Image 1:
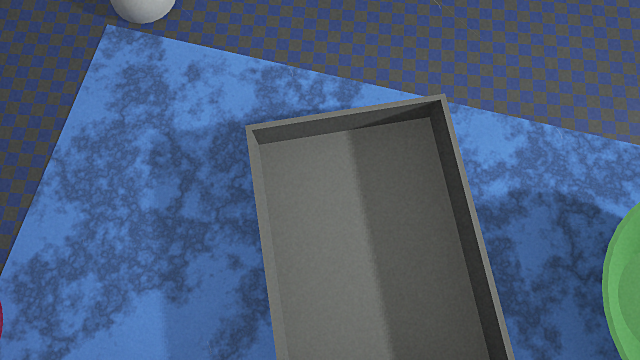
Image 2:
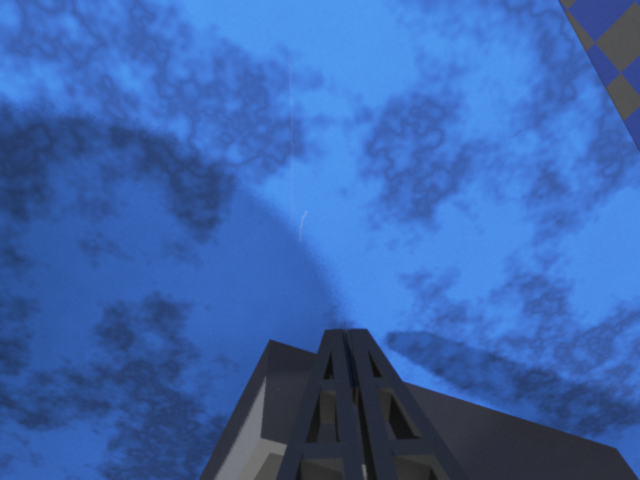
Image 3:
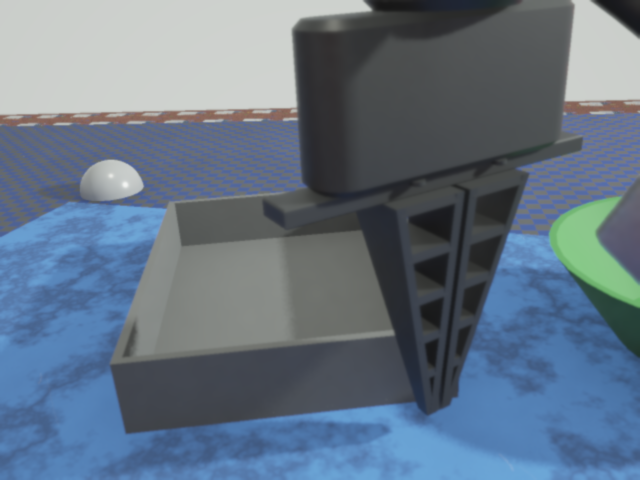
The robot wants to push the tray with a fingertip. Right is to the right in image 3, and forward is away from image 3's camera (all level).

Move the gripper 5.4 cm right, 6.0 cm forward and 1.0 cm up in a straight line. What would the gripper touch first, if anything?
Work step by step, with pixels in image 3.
Path of the gripper's tip: (434, 406) to (528, 301)
Height above the table: 1.2 cm to 2.2 cm
After 1.6 cm, a finger hits the tray at (461, 328).
Answer: The tray
